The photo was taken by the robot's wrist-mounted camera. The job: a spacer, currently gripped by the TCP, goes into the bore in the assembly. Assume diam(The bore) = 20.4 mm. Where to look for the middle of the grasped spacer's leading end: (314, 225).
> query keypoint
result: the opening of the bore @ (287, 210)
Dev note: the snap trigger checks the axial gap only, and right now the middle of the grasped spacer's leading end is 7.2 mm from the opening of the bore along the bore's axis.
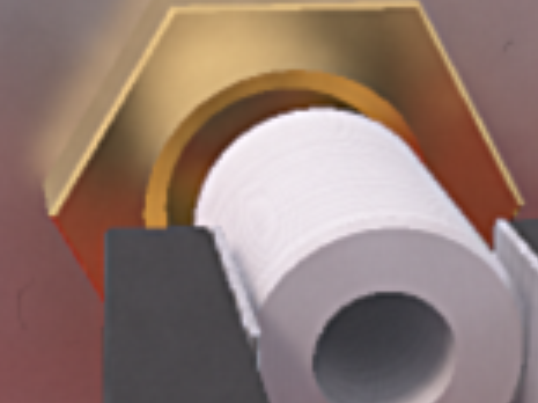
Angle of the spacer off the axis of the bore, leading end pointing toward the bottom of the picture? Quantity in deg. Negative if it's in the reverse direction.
0
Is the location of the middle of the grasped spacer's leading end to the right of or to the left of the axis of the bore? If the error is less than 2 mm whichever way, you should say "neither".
neither
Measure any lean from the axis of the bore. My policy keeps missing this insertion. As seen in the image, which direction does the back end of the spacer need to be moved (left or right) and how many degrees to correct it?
Right, 2 degrees
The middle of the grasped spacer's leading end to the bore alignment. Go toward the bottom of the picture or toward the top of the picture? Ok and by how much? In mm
Down, 0.9 mm
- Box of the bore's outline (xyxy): [169, 94, 406, 321]
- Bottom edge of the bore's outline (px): (280, 322)
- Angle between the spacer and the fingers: 0°
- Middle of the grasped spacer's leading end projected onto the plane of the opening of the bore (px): (297, 199)
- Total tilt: 2°
